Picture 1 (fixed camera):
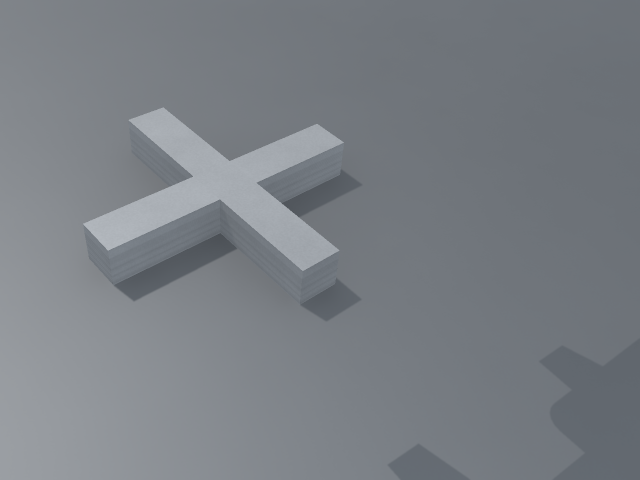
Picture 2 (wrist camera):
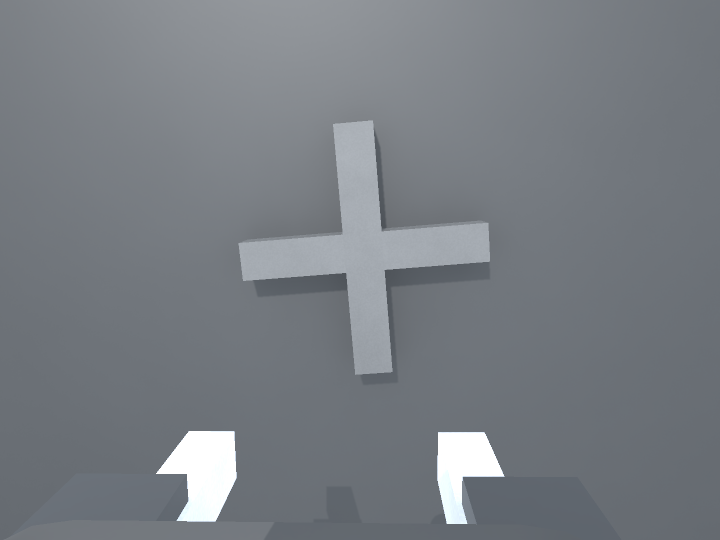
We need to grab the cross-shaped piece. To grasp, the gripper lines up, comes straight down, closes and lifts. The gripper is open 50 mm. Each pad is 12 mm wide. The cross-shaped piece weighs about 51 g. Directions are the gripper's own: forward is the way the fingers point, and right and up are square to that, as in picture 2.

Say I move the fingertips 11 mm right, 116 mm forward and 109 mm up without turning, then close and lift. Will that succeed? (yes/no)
no

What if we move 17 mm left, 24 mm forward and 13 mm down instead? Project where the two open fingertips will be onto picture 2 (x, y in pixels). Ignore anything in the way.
[200, 454] and [368, 455]

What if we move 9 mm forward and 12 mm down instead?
[246, 478] and [433, 479]

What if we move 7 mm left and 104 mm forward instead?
[282, 337] and [395, 337]

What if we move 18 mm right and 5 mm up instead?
[306, 436] and [511, 437]

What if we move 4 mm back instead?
[231, 462] and [439, 464]

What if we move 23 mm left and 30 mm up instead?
[135, 335] and [343, 335]

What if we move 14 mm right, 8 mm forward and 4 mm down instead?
[296, 454] and [487, 455]
